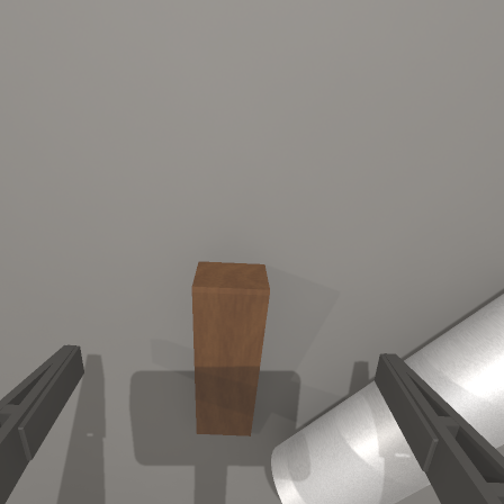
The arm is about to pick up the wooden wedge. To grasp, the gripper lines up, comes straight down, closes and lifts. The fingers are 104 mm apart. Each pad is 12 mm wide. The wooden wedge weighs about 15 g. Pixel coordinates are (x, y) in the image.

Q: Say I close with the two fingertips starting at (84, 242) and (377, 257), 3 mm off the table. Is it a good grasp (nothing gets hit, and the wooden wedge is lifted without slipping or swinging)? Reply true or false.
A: false
